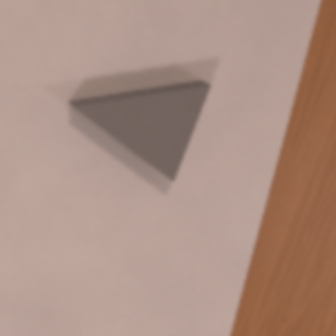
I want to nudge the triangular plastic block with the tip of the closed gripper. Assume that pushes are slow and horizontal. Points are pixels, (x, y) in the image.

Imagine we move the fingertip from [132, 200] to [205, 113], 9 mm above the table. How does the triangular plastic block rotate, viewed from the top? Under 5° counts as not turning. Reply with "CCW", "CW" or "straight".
CCW
